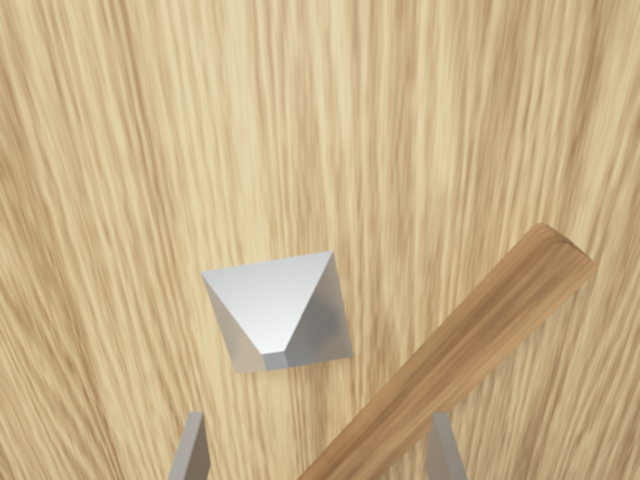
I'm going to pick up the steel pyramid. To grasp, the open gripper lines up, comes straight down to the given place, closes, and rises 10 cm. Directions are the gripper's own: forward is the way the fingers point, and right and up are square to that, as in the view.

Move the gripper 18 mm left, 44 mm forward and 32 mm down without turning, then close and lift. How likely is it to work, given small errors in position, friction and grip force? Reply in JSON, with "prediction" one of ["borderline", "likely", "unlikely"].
{"prediction": "unlikely"}

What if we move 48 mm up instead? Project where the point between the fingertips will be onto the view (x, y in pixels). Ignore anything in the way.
(318, 297)

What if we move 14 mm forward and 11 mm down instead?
(318, 426)

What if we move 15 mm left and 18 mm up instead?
(264, 391)
